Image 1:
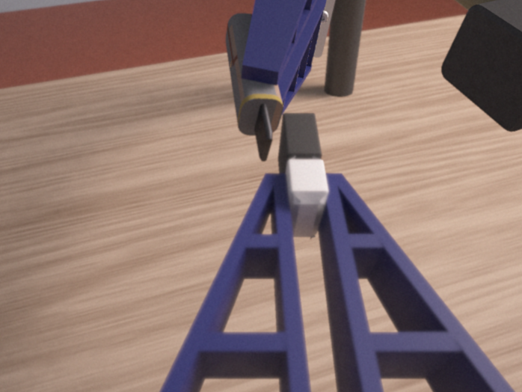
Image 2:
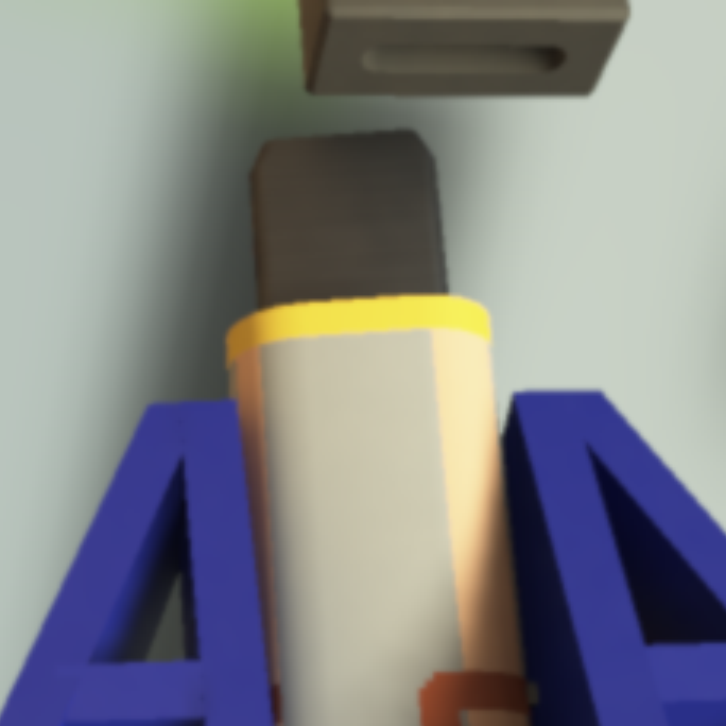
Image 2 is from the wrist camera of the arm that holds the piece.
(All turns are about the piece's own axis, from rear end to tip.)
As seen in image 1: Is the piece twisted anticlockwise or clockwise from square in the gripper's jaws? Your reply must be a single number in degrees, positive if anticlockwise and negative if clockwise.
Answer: -6

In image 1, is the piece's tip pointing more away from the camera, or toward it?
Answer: toward

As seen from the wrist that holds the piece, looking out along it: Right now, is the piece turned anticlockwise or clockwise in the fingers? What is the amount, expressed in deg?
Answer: 6° anticlockwise

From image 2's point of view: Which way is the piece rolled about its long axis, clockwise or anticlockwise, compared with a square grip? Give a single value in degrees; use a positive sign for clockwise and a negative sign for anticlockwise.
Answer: -6
